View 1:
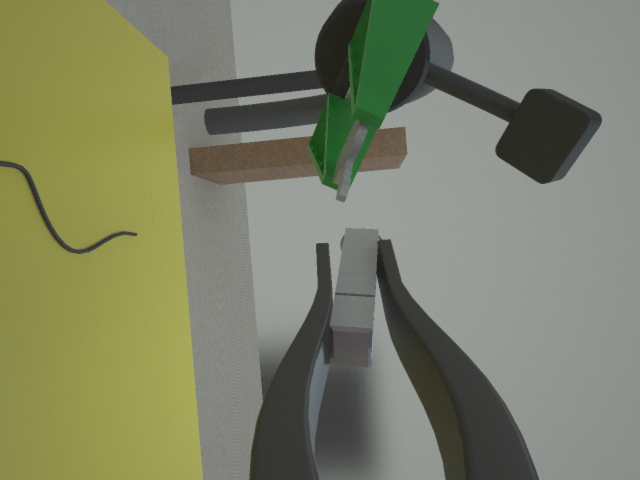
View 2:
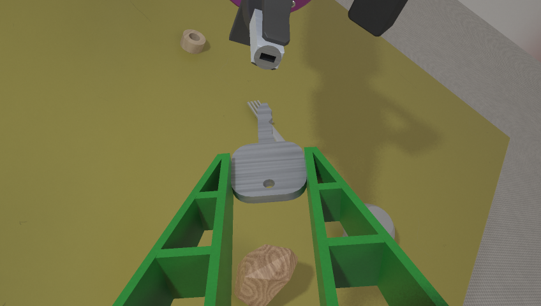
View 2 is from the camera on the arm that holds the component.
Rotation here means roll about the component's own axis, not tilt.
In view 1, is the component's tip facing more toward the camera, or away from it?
Toward
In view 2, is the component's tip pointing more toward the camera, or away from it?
Away
